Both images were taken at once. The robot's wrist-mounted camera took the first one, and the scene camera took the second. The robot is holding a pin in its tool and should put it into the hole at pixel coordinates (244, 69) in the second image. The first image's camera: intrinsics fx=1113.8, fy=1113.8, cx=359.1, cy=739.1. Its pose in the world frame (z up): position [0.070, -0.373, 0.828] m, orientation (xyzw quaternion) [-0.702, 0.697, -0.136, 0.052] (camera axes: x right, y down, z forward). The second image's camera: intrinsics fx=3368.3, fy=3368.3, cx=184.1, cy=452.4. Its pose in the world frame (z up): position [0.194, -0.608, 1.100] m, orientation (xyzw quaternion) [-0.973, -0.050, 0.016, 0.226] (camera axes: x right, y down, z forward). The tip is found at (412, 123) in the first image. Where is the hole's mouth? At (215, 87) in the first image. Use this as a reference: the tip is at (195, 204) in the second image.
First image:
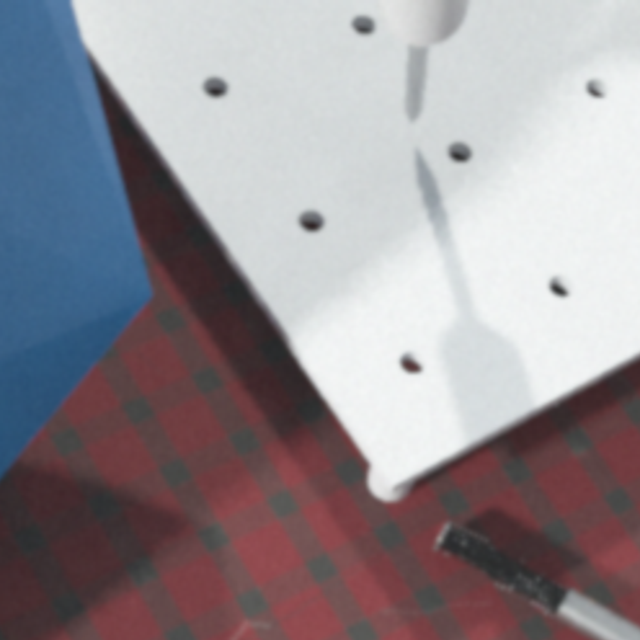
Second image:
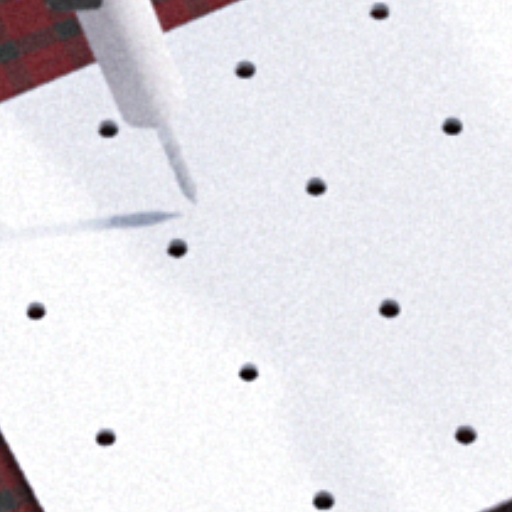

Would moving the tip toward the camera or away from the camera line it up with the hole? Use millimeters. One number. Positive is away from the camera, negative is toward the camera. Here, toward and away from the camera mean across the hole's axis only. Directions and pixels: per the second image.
21.4

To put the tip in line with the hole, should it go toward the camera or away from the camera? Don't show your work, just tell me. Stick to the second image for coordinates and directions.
away

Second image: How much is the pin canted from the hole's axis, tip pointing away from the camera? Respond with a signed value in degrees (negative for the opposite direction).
-8

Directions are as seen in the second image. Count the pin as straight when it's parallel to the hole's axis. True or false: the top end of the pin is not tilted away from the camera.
False

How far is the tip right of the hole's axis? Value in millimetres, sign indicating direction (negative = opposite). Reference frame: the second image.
-6.3

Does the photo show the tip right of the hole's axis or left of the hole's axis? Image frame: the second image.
left

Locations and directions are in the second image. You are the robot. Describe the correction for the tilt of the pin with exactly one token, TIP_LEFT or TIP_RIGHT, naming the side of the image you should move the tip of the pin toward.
TIP_LEFT

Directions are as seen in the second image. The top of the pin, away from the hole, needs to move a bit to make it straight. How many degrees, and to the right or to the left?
14° to the right
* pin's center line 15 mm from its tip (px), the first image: (419, 38)
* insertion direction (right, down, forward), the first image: [-0.12, 0.26, 0.96]
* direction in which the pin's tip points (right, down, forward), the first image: [0.00, 0.00, 1.00]
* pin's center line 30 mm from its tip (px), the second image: (132, 53)
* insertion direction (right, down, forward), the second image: [0.01, 0.44, 0.90]
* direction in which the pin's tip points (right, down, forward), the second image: [0.26, 0.55, 0.79]
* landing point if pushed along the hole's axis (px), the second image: (195, 211)
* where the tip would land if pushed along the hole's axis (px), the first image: (409, 135)

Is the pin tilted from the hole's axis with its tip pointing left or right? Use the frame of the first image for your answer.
right

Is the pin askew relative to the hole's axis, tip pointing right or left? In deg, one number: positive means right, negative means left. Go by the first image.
6
